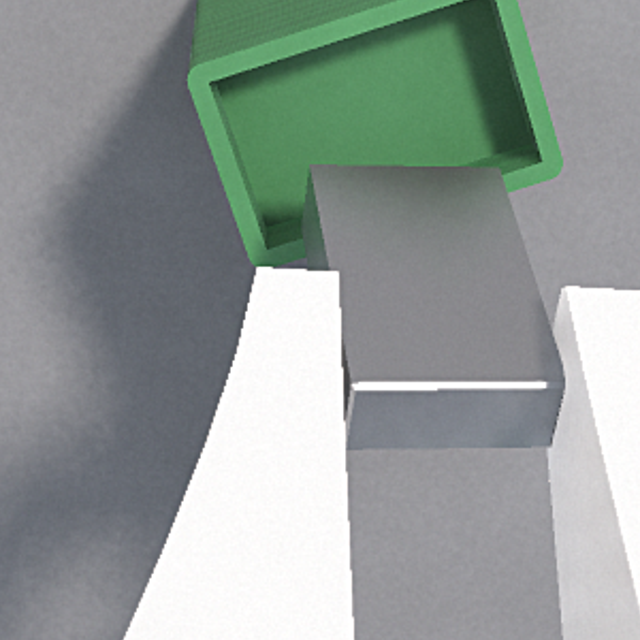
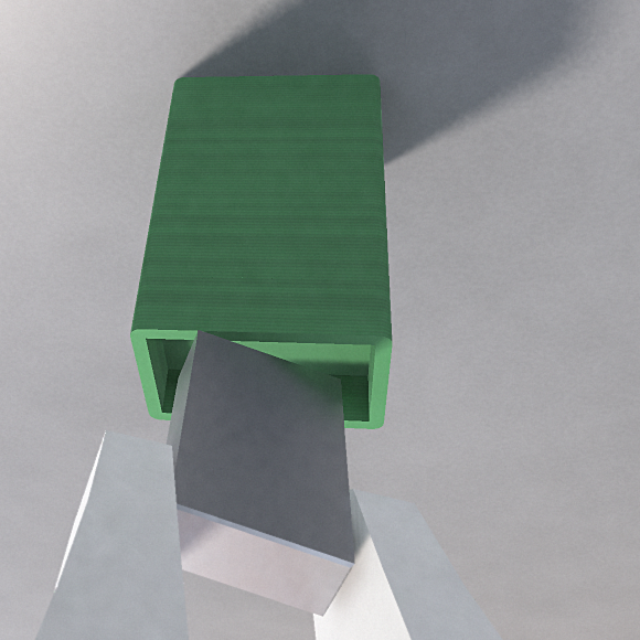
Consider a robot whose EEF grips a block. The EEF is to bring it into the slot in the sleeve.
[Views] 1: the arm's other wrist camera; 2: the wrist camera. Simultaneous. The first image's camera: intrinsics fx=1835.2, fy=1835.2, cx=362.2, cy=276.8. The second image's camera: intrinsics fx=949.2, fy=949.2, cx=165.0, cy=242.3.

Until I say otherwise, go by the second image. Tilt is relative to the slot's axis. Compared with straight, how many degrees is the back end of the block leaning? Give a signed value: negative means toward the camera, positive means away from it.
-22°
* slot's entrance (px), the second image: [261, 381]
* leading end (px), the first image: [399, 195]
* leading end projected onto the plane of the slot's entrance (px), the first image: [396, 185]

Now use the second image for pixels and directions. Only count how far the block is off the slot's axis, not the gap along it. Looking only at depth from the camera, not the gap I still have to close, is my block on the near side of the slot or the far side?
It's on the near side.

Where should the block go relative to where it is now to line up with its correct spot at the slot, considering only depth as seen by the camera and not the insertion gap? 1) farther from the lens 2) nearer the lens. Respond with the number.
1
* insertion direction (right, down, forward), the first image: [-0.06, -0.32, 0.94]
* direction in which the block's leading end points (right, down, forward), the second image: [0.12, -0.45, 0.88]
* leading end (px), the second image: [258, 377]
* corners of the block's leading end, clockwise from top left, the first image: [308, 162], [498, 165], [485, 227], [300, 226]
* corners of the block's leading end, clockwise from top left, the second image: [198, 328], [340, 377], [316, 424], [178, 376]
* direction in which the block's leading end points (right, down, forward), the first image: [-0.14, -0.64, 0.75]
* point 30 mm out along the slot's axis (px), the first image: [412, 243]
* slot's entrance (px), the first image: [377, 122]

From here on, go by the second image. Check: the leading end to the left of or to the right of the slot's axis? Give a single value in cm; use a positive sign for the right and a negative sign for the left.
-0.03
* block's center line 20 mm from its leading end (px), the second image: [250, 523]
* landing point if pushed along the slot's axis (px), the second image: [260, 352]

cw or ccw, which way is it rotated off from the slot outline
cw

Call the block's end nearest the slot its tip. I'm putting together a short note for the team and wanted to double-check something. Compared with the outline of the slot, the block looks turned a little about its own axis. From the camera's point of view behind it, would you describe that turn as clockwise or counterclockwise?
Clockwise
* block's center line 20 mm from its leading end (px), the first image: [444, 376]
